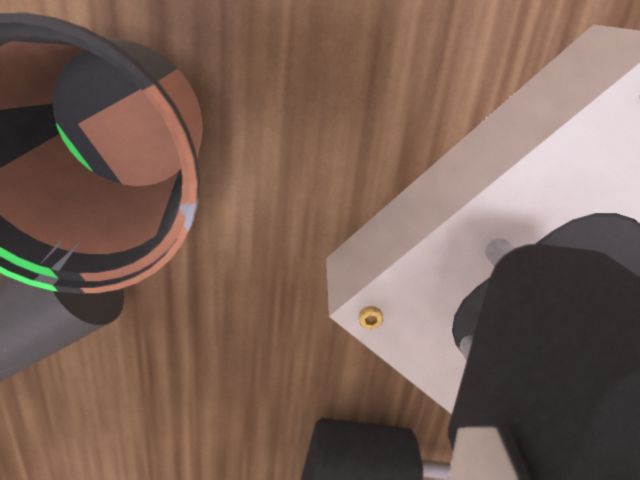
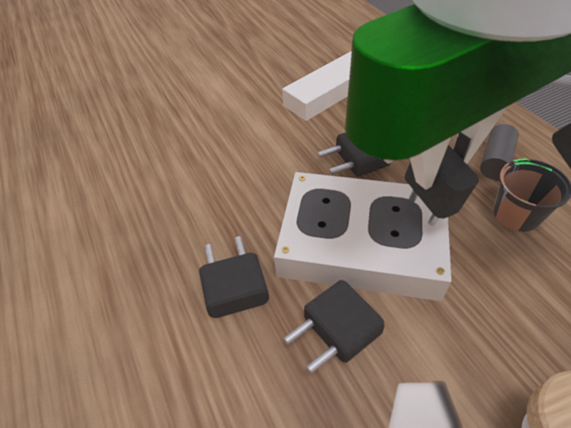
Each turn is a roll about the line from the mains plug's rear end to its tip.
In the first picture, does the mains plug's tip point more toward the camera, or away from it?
away
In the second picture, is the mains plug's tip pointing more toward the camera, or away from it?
away
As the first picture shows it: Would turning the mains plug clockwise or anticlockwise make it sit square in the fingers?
anticlockwise
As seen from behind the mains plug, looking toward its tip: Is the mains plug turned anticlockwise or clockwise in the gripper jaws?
clockwise
